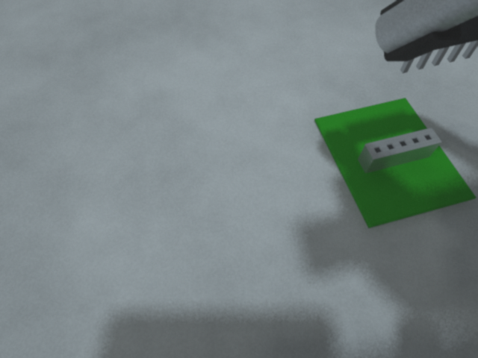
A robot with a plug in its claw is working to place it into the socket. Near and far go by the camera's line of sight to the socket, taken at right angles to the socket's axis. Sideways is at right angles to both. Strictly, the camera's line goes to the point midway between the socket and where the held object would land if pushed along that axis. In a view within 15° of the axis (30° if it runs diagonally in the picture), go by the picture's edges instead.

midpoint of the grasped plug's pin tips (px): [435, 63]
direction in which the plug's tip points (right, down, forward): [0.03, 0.50, 0.86]
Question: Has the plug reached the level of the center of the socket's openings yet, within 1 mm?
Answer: no
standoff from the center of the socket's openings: 3.1 cm
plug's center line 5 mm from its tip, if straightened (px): [443, 49]
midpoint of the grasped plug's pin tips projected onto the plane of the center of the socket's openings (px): [395, 130]
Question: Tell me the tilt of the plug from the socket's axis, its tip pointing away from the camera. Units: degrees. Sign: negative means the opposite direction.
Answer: +1
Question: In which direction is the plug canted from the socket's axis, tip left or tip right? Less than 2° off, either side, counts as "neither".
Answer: neither
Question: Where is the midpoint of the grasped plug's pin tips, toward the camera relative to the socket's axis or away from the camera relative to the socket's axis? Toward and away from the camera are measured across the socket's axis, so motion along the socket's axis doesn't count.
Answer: away
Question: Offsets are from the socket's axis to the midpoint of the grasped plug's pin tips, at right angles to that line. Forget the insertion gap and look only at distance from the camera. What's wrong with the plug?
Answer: Too far from the camera.
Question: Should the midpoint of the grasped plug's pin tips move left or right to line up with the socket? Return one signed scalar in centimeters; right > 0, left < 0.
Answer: +0.5
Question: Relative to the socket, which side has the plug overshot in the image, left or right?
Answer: Left
